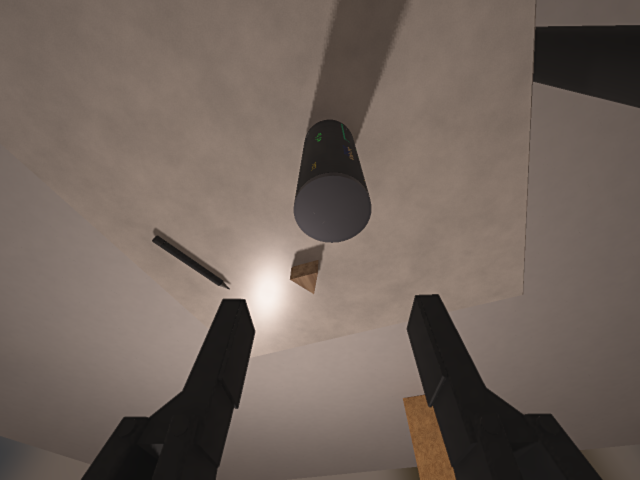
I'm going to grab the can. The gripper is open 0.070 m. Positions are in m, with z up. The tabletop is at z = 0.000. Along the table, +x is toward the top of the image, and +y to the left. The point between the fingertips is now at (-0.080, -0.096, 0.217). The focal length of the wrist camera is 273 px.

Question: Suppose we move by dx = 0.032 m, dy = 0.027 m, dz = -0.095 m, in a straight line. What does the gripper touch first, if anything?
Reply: The can

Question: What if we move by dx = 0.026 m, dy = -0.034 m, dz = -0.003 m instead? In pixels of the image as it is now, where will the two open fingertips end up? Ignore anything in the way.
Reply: (328, 268) and (508, 264)

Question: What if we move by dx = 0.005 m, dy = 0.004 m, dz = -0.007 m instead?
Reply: (243, 296) and (399, 293)

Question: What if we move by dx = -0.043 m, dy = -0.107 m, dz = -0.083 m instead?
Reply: (419, 262) and (511, 260)

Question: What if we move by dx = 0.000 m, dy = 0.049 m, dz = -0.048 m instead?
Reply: (184, 246) and (304, 243)
